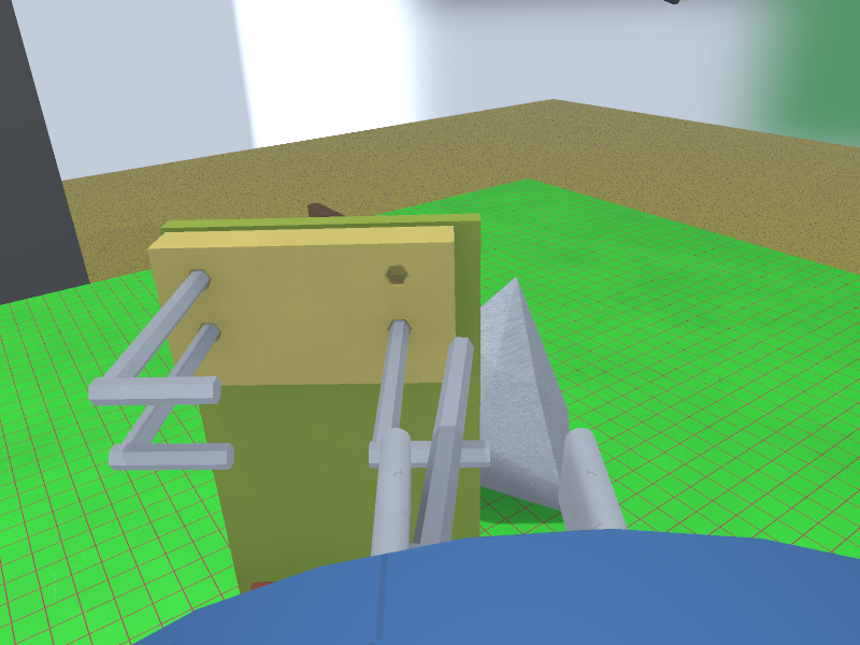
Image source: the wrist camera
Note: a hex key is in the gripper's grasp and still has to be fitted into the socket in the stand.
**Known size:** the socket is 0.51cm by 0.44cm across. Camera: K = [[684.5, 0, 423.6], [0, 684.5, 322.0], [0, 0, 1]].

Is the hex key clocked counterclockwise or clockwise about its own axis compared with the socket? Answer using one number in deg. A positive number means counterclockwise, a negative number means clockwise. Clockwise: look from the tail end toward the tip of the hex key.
-2

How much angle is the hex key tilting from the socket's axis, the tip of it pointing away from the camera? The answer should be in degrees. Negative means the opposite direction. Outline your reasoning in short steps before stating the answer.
Tip at [461, 345]
30 mm back along its center line: [447, 441]
If it were straight, that would be at [465, 440]
The difference has a component of 3.3 px away from the camera
At about 5.28 px/mm, that's 3.3 / 5.28 = 0.6 mm
Its tail end leans asin(0.6 / 30) = 1° that way, so its tip points towards the camera
Answer: -1

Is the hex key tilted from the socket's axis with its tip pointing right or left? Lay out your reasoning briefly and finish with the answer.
Tip at [461, 345]
30 mm back along its center line: [447, 441]
If it were straight, that would be at [465, 440]
The difference has a component of 18.2 px left
At about 6.49 px/mm, that's 18.2 / 6.49 = 2.8 mm
Its tail end leans asin(2.8 / 30) = 5° that way, so its tip points right
Answer: right
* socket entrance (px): [396, 275]
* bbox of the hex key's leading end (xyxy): [450, 336, 473, 355]
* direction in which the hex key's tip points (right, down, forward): [0.12, -0.46, 0.88]
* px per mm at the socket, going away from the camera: 3.9
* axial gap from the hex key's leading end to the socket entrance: 31.6 mm
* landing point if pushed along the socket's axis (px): [458, 280]
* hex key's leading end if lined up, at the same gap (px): [386, 340]
